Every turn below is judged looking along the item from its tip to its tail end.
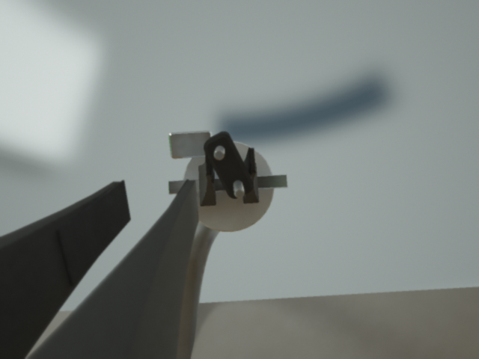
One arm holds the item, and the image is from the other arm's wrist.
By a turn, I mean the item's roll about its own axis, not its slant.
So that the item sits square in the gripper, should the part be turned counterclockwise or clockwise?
clockwise

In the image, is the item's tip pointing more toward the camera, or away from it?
toward

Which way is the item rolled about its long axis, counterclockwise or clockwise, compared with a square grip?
counterclockwise
